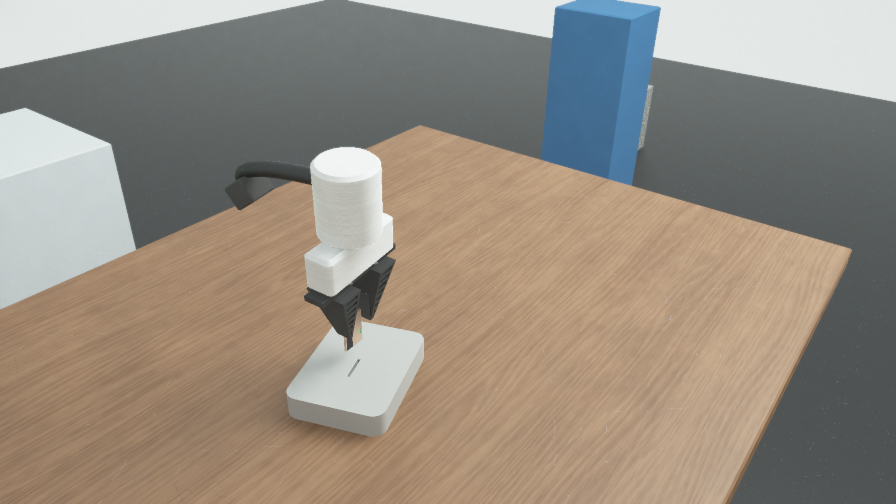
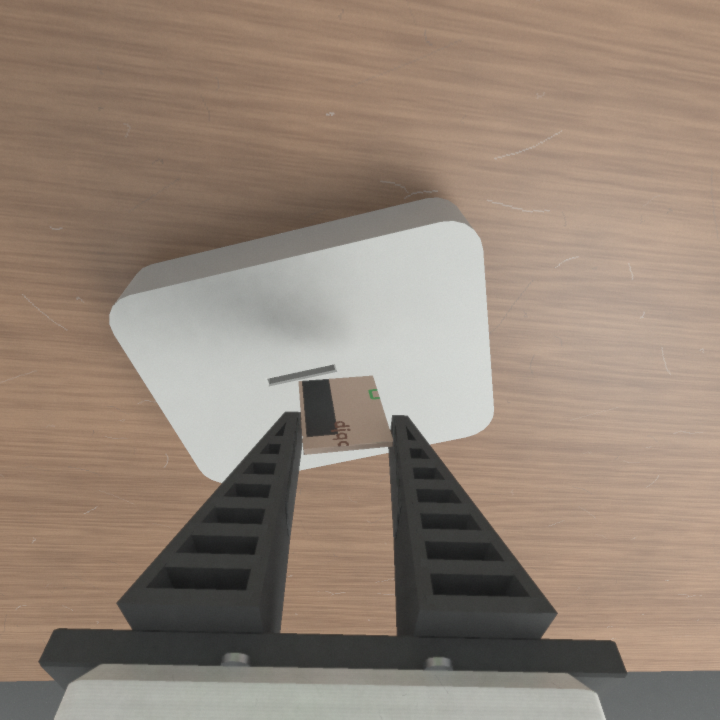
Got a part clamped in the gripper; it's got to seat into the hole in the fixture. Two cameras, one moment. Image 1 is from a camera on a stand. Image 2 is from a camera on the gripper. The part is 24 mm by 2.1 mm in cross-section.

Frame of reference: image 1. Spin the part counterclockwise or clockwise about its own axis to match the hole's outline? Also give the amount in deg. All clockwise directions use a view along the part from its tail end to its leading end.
counterclockwise, 13 deg
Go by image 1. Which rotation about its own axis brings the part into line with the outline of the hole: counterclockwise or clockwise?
counterclockwise
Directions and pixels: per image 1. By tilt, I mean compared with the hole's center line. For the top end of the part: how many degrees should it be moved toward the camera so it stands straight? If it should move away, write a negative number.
+6°
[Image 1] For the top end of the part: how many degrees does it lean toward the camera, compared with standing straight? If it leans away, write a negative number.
-6°
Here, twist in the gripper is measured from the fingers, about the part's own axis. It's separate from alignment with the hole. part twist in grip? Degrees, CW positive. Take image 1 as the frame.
-2°
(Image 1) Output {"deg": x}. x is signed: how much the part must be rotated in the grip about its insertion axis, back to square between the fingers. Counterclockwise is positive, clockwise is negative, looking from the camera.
{"deg": -2}
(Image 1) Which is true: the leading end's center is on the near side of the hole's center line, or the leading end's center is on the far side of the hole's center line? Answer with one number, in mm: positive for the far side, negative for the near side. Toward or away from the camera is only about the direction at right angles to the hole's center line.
14.5
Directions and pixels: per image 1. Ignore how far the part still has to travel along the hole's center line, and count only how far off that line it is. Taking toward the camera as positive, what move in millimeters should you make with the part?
14.5 mm
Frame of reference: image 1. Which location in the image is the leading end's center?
(353, 345)
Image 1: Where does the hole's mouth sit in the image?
(353, 367)
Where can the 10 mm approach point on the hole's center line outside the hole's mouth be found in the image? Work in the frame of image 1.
(352, 358)
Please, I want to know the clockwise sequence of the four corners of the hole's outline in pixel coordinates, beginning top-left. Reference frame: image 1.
(357, 358), (360, 359), (349, 376), (346, 375)
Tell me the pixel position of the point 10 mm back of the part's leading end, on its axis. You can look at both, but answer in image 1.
(353, 335)
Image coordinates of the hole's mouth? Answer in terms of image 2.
(301, 375)
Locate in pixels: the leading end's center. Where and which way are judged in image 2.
(336, 380)
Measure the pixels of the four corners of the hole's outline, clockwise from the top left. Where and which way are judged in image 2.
(266, 379), (333, 365), (335, 370), (269, 385)
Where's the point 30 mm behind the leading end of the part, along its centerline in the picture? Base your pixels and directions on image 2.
(347, 443)
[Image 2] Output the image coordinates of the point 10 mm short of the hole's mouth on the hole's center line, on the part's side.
(299, 393)
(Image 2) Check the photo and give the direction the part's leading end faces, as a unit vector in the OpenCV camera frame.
[-0.15, -0.52, 0.84]
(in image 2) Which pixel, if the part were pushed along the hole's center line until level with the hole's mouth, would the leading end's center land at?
(335, 356)
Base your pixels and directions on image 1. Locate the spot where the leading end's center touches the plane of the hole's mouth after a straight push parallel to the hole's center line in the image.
(354, 357)
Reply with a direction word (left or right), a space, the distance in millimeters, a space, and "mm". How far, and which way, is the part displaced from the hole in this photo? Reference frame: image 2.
right 11.8 mm
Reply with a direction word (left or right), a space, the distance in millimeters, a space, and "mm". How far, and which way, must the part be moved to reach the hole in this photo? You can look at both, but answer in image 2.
left 11.8 mm
